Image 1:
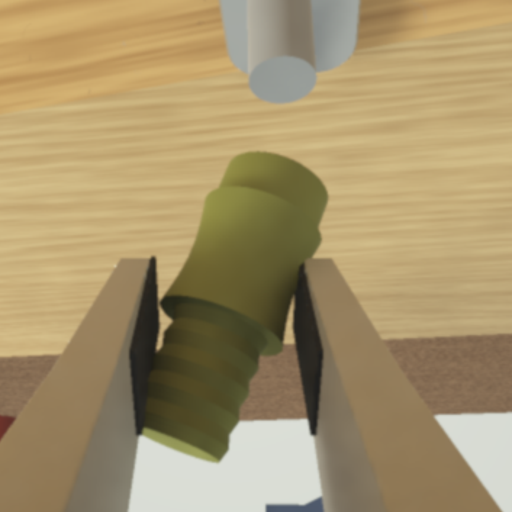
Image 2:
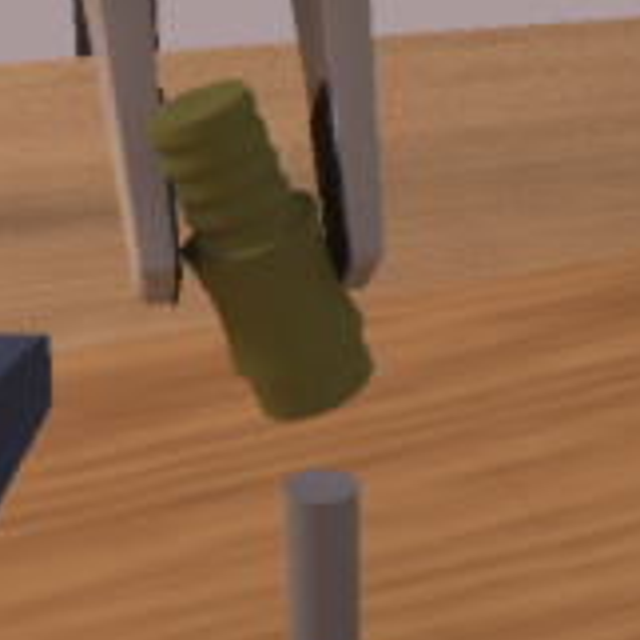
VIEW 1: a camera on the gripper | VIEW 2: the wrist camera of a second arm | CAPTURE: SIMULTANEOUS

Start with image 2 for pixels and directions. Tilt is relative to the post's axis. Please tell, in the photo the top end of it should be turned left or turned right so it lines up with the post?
right
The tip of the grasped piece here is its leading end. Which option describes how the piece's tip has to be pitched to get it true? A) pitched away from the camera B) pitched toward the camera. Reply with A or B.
B
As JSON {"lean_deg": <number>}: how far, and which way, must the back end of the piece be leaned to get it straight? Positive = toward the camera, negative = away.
{"lean_deg": -6}
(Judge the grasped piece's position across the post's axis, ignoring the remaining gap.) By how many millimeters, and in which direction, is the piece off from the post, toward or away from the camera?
5 mm toward the camera
